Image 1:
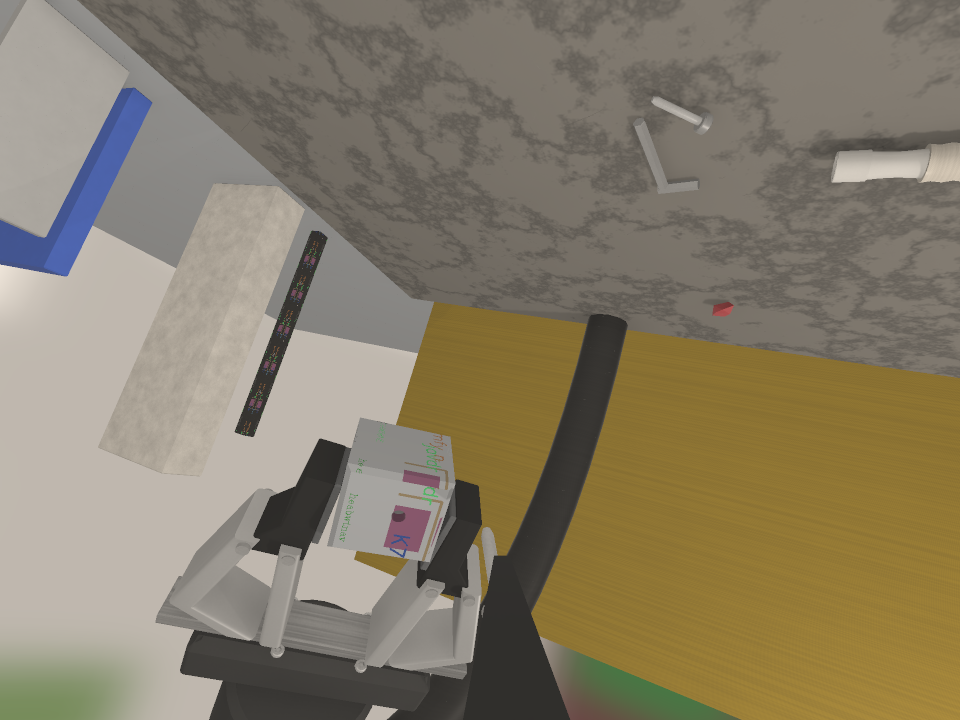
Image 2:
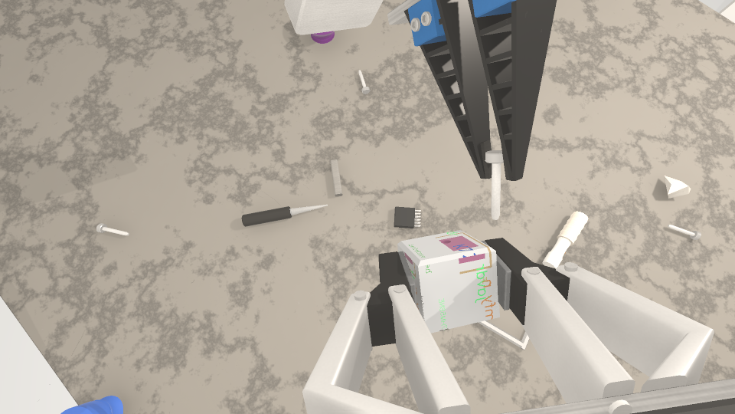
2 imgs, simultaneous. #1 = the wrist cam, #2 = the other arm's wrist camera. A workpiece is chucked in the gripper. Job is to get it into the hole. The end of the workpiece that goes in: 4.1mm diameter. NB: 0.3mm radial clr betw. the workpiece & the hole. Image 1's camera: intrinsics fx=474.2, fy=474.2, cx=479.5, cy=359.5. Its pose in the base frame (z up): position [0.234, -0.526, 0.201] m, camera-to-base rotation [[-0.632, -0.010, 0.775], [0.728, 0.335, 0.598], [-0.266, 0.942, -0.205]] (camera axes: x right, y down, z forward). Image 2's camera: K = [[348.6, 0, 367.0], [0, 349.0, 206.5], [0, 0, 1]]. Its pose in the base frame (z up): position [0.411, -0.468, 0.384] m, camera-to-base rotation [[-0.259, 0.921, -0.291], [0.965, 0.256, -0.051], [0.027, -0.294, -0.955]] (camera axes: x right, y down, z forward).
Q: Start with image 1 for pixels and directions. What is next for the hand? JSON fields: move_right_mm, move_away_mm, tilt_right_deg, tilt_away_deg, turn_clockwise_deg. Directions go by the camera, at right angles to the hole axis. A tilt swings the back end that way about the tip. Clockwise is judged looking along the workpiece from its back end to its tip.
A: {"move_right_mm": -28.1, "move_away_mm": -4.5, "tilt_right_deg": 0, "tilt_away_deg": -5, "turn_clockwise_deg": 0}
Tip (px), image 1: (486,530)
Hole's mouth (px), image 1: (398,516)
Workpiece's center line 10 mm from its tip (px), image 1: (490,554)
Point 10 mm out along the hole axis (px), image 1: (396,537)
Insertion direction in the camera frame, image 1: [-0.11, -0.34, 0.93]
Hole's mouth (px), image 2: (445,241)
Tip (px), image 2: (495,218)
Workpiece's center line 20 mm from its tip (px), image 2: (496,178)
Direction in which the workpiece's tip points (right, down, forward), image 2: [0.09, 0.95, 0.29]
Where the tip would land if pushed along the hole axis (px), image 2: (495,229)
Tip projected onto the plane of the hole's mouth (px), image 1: (484,519)

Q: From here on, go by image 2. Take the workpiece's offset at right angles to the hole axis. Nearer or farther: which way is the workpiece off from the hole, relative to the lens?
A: Farther
